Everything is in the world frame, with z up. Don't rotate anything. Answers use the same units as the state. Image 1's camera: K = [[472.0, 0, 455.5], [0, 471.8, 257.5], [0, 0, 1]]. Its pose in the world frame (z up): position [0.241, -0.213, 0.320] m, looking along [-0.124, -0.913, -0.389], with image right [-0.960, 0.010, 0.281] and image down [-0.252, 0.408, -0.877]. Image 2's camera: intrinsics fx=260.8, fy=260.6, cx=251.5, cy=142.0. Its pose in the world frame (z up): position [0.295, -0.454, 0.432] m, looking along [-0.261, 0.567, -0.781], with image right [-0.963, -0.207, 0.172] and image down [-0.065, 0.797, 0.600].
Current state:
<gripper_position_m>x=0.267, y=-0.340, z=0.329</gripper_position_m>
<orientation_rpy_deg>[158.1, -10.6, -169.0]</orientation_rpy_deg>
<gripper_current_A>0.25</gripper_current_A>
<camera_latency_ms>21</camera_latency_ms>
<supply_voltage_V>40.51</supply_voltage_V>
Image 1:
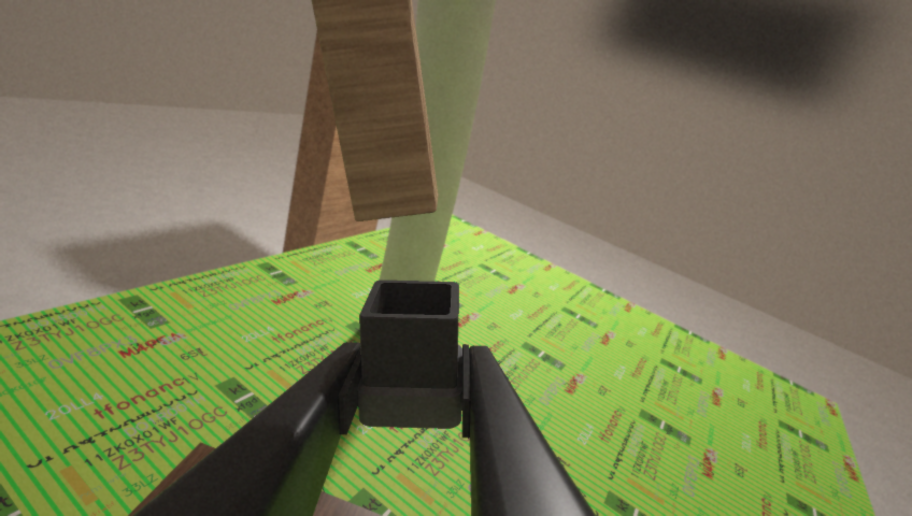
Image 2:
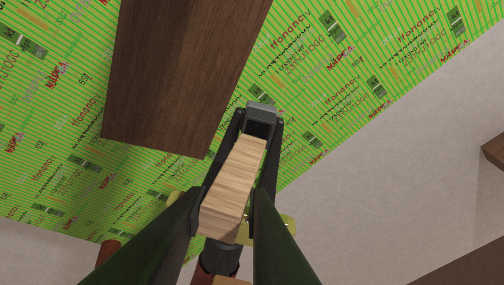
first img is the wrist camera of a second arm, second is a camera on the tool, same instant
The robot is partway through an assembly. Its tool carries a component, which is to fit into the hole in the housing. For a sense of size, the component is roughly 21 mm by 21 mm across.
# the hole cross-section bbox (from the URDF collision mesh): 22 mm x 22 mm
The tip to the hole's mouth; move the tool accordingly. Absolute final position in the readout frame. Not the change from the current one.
x=0.257, y=-0.338, z=0.304
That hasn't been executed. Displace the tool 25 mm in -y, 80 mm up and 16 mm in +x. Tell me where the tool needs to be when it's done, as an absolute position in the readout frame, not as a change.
x=0.283, y=-0.365, z=0.409
